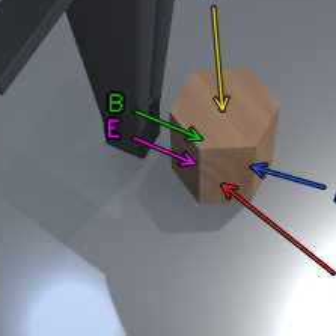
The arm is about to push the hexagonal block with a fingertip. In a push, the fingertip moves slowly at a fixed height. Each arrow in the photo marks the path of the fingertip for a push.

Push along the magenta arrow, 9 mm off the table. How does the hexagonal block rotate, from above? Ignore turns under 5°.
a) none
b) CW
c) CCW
c
